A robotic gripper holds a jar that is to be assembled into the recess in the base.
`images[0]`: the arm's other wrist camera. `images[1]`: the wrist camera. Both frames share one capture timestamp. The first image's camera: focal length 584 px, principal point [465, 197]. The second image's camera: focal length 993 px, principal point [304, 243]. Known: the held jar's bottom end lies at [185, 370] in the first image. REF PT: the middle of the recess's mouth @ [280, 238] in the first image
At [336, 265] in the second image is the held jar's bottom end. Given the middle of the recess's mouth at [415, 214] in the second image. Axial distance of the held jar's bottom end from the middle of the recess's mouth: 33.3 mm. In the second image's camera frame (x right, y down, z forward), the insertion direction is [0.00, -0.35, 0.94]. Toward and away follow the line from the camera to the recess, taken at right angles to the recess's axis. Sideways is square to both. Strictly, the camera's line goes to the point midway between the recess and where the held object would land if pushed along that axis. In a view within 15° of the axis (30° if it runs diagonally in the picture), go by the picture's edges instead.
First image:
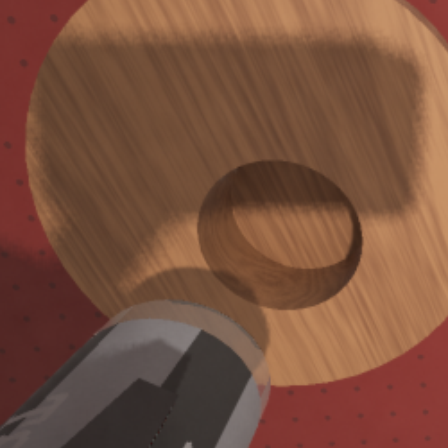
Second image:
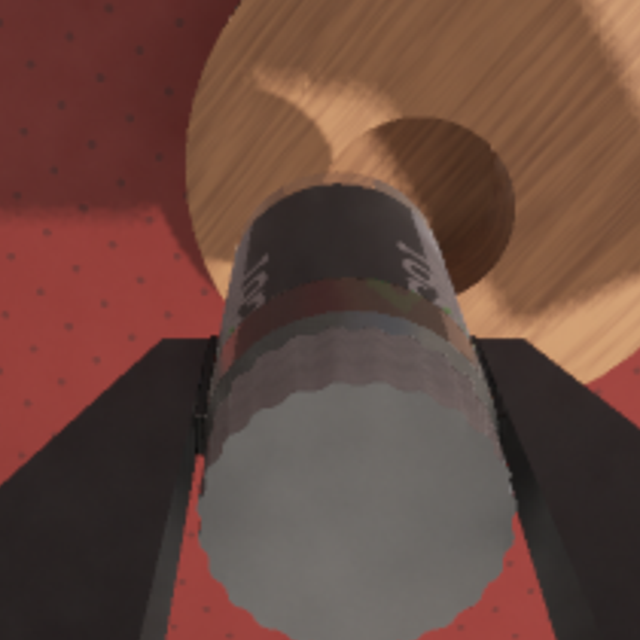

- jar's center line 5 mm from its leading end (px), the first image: [174, 387]
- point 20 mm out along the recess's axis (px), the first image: [254, 277]
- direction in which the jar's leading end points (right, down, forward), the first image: [-0.03, -0.33, 0.94]
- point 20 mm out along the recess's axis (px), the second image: [427, 250]
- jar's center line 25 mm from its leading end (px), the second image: [341, 331]
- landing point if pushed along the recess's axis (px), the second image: [331, 202]
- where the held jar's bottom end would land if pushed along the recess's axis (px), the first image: [242, 287]

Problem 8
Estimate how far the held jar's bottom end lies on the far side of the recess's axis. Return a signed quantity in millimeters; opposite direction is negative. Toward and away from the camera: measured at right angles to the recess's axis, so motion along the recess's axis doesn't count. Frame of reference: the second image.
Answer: -6

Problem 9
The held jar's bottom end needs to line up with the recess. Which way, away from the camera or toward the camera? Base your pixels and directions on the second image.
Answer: away

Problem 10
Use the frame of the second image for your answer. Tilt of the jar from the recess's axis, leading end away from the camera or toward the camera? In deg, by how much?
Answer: 0°

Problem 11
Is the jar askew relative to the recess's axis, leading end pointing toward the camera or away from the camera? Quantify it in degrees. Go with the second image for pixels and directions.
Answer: 0°
